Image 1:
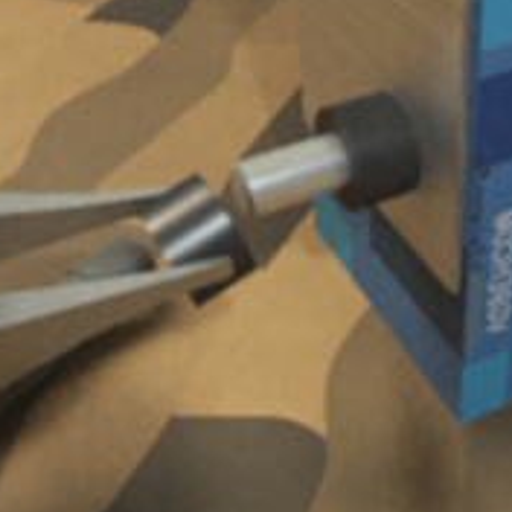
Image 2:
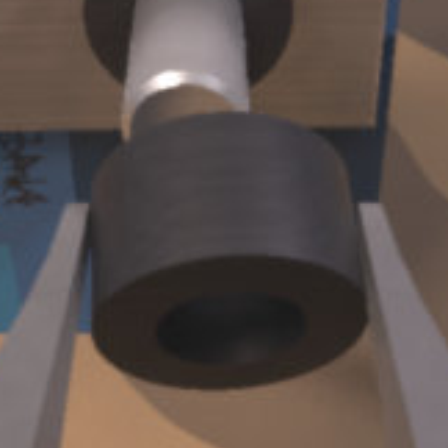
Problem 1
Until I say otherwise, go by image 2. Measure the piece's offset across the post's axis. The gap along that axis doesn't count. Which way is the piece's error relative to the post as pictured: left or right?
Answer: Right
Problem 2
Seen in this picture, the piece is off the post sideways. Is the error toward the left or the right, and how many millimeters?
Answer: Toward the right, 3.5 mm
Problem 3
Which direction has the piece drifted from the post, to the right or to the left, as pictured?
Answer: It has drifted to the right.
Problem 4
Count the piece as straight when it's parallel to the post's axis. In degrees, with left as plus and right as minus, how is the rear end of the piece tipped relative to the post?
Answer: -3°
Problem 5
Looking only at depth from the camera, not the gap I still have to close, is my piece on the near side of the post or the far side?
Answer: It's on the far side.
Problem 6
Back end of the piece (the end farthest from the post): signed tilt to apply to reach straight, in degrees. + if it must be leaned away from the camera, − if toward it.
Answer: -16°
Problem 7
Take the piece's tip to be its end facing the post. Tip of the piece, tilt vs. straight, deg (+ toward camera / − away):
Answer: 16°
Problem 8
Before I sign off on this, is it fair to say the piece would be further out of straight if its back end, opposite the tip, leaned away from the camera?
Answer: Yes
